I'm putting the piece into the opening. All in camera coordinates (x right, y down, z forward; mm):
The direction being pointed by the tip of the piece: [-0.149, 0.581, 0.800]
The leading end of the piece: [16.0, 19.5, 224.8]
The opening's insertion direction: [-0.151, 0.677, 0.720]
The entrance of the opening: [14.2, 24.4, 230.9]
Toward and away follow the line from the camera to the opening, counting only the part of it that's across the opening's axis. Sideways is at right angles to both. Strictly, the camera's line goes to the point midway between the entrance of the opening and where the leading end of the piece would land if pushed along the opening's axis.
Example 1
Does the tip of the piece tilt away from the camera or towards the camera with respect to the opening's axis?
away
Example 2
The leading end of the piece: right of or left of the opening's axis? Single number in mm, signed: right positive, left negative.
0.8
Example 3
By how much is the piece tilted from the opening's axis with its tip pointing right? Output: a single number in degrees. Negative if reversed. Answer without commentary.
-2
